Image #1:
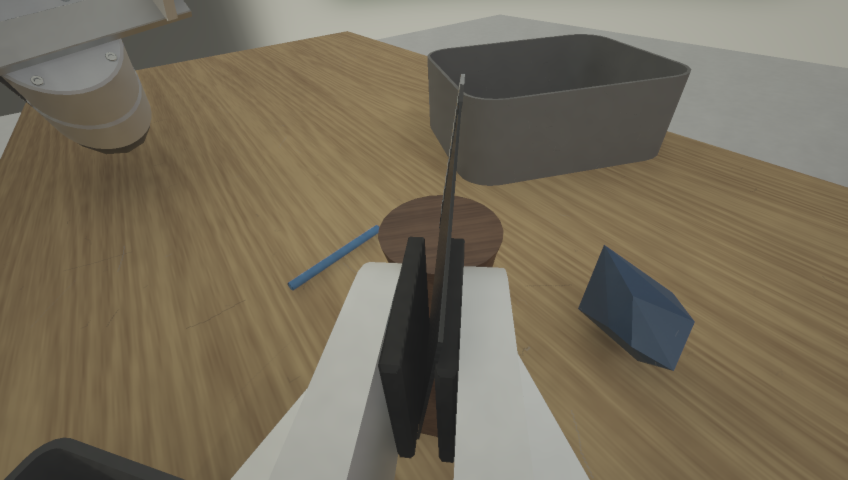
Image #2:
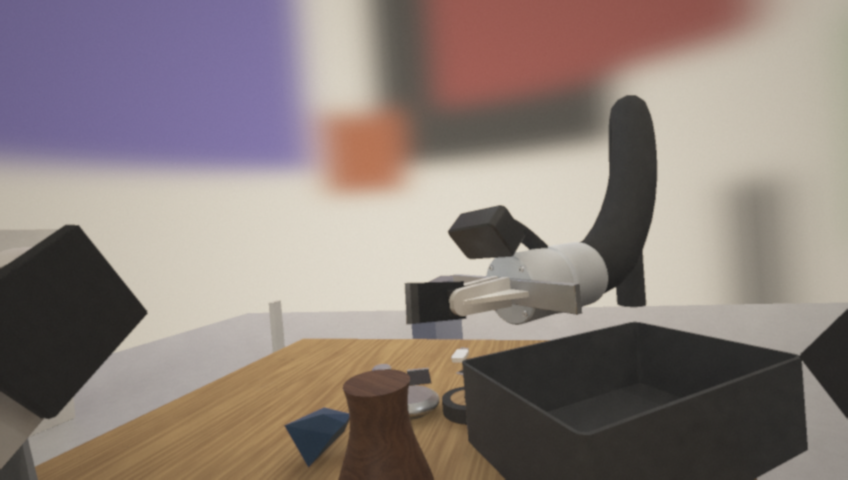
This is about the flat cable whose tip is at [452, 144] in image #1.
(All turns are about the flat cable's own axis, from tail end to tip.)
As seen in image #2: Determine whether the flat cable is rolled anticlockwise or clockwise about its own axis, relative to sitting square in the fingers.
anticlockwise
